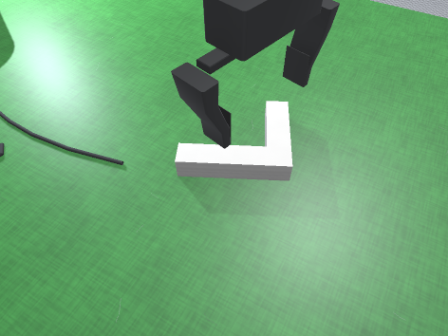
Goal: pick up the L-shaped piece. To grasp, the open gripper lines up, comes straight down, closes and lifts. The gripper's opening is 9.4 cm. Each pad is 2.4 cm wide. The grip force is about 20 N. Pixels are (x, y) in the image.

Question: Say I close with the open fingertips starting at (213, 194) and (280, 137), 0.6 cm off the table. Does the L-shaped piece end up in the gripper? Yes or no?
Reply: No
